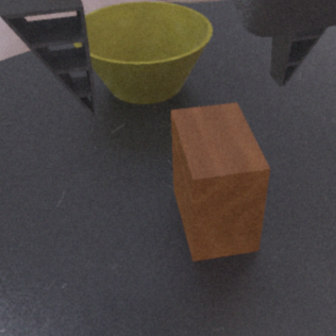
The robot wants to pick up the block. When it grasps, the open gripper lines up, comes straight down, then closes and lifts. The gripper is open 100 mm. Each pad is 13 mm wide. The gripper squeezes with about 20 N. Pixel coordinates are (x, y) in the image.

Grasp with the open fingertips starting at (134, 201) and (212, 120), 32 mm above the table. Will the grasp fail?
Yes
